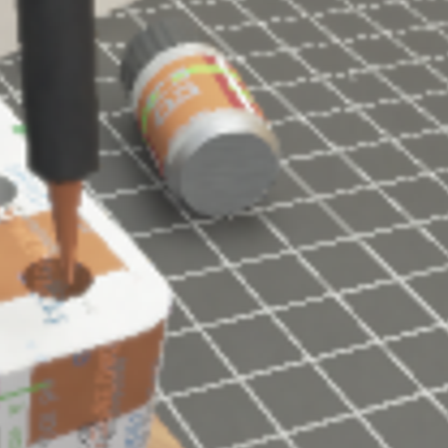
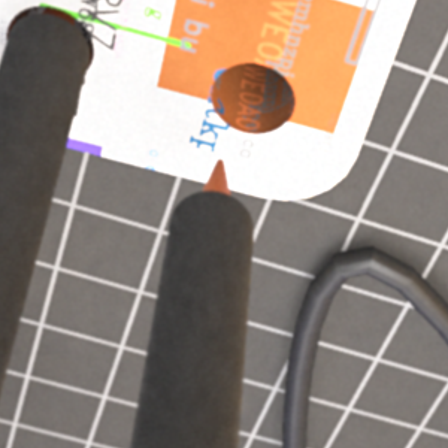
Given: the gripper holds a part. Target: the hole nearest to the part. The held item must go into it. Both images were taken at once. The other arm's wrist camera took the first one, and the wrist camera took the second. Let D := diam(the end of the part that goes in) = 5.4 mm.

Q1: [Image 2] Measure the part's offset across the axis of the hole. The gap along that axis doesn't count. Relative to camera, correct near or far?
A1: Near
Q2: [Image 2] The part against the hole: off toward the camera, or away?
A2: away
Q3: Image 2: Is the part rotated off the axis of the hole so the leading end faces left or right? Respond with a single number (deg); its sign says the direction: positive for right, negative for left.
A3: -0.8
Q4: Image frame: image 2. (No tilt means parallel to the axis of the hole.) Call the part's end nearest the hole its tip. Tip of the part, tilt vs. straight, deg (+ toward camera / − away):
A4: -12.6°
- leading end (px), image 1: (68,281)
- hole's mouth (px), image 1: (58,278)
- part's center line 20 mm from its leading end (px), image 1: (62,141)
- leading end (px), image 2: (220,162)
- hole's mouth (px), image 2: (253,99)
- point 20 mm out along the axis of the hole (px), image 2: (238,207)
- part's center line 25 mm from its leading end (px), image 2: (207,266)
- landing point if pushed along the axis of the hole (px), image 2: (224,138)
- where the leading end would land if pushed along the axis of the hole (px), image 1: (66,309)
